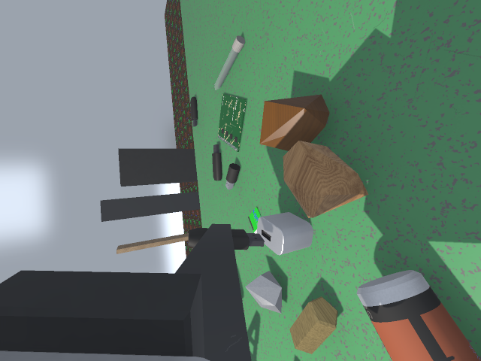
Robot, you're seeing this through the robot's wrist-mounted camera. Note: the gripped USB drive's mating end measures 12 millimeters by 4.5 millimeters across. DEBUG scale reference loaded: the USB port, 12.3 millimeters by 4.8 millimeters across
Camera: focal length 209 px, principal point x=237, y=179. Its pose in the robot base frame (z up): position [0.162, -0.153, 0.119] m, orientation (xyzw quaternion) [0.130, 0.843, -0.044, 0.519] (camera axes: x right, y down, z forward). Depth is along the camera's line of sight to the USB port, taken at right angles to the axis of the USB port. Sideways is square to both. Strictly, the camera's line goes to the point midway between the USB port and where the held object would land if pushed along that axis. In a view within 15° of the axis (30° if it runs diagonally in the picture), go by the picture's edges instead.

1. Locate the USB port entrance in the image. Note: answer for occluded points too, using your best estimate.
x=266, y=235

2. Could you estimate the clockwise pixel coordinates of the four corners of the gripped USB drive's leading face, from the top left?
x=259, y=233, x=264, y=240, x=263, y=246, x=258, y=238

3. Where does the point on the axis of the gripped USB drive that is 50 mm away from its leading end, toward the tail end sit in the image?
x=192, y=237

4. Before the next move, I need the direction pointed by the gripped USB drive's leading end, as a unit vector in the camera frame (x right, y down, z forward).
[0.97, 0.10, 0.24]

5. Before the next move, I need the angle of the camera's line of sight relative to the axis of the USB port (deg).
57.6°

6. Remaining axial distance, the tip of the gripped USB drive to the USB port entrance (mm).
8.0 mm

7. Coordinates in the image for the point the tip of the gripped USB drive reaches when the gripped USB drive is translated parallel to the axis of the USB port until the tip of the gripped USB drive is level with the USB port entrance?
x=270, y=237

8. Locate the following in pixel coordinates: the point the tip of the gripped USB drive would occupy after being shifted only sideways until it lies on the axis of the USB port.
x=257, y=237

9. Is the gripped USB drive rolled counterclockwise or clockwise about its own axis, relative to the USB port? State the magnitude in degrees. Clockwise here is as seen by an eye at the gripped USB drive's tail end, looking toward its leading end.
Hard to tell from this view: somewhere between 12.0° clockwise and 15.0° counterclockwise. A closer look or another angle would help.

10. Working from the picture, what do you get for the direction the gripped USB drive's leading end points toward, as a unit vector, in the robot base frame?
[-0.18, 0.21, -0.96]

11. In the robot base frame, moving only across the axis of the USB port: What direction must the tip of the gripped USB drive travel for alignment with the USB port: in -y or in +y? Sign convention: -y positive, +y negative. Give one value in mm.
+2.0

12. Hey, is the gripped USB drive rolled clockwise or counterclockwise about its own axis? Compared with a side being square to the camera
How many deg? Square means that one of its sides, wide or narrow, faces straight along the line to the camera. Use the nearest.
Can't tell exactly from this view: somewhere between 43.0° clockwise and 15.0° clockwise. A closer look or another angle would help.

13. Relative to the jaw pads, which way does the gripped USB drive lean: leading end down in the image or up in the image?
down

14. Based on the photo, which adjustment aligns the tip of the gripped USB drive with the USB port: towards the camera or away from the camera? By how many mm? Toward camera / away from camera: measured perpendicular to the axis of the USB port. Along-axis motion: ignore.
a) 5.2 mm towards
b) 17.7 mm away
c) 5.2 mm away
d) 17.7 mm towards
c

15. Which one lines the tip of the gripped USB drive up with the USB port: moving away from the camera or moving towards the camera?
away

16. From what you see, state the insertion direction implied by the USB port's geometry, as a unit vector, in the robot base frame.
[0.00, 0.00, -1.00]

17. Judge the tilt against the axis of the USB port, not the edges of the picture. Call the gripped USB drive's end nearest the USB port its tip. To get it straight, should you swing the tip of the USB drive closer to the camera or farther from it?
farther
